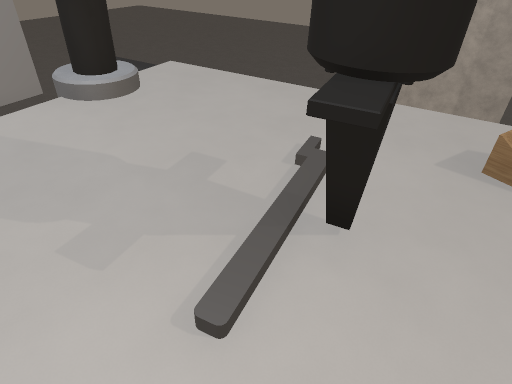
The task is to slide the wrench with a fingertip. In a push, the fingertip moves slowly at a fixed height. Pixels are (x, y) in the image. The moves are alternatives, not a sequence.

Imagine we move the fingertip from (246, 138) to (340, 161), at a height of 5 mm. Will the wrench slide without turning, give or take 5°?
No

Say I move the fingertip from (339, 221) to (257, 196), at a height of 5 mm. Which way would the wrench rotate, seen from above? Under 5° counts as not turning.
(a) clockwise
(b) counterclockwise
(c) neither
a

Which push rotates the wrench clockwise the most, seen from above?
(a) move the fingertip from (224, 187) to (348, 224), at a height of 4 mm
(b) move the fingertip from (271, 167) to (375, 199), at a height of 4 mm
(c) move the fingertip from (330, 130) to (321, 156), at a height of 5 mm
(b)

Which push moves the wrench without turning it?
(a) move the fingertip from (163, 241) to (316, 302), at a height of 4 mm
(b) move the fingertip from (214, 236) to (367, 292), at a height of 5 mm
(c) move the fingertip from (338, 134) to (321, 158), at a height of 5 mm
(c)
